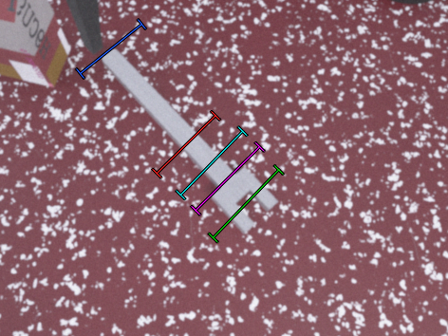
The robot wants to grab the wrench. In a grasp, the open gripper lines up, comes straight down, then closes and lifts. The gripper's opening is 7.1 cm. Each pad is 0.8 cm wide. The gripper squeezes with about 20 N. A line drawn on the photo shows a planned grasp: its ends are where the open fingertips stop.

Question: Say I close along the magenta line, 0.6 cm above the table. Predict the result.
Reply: It's held firmly, and lifts cleanly.
